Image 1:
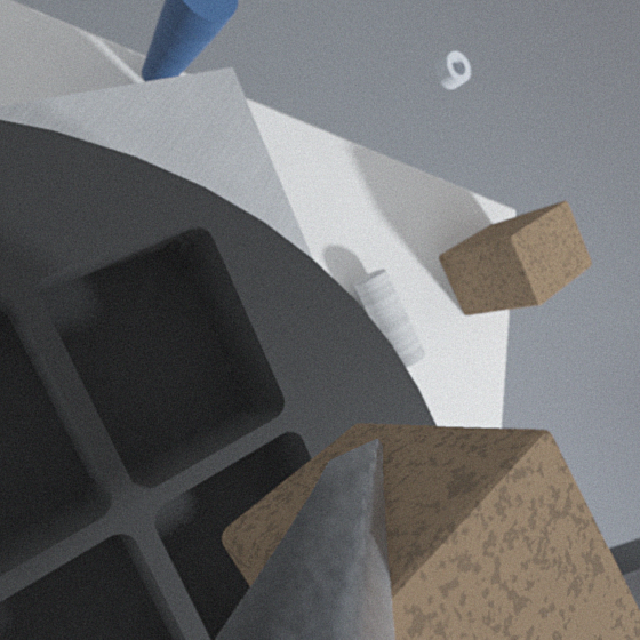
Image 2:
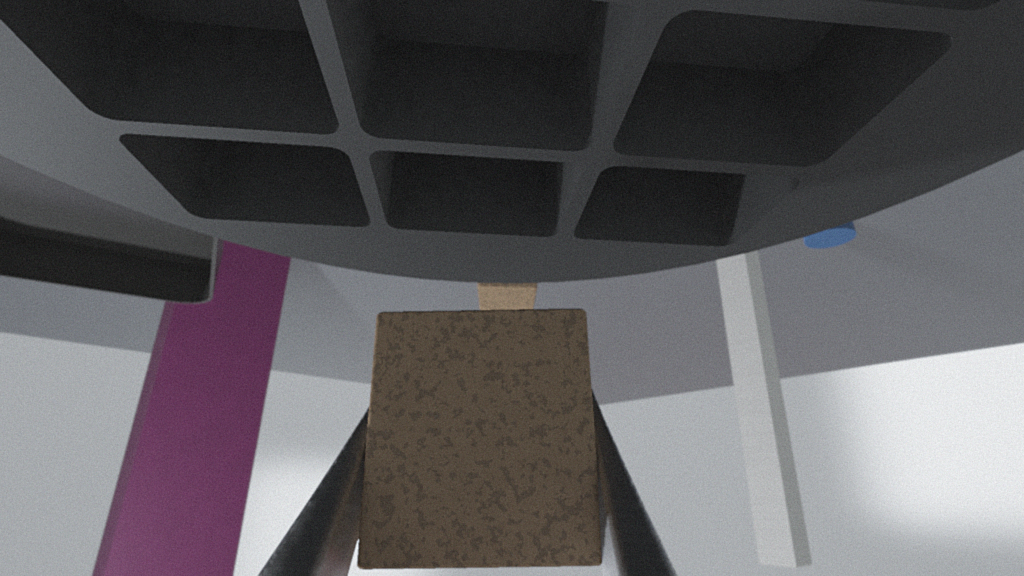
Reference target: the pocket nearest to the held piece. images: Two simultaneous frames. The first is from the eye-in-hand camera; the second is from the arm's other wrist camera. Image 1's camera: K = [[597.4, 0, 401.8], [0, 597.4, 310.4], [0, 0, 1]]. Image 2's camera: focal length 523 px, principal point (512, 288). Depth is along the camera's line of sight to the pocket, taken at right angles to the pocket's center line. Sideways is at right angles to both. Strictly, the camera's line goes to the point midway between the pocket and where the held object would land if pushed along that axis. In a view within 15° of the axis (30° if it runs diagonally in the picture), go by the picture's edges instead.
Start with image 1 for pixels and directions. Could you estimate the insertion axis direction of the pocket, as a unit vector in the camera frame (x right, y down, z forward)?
[-0.58, 0.11, 0.81]

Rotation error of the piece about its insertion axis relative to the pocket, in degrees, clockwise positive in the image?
-5.9

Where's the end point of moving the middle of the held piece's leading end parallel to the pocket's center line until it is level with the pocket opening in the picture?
(279, 534)

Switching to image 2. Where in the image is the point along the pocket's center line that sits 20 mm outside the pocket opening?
(472, 257)

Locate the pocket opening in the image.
(475, 199)

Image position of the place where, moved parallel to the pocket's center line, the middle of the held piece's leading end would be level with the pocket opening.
(489, 208)

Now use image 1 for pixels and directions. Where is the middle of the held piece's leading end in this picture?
(352, 569)

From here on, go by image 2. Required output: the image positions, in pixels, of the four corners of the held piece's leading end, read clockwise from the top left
(377, 311), (584, 308), (570, 346), (407, 349)

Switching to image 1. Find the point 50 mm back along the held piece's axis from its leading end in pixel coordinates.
(506, 633)

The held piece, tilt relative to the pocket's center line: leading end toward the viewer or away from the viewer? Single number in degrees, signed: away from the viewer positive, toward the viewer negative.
+1.1

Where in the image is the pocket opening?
(271, 558)

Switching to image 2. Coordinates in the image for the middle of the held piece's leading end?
(485, 331)

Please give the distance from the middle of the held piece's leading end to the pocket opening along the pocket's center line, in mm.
41.3 mm

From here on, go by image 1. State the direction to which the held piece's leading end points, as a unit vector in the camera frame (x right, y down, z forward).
[-0.58, 0.14, 0.81]

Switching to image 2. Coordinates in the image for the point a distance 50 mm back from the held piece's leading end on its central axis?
(484, 515)

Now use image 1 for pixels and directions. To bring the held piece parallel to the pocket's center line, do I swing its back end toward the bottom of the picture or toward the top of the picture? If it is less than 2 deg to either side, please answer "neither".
neither

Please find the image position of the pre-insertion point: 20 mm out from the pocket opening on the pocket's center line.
(302, 576)

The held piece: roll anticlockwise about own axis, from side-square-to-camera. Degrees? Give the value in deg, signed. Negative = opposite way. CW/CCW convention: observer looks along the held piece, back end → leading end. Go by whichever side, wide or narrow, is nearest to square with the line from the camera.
-30.1
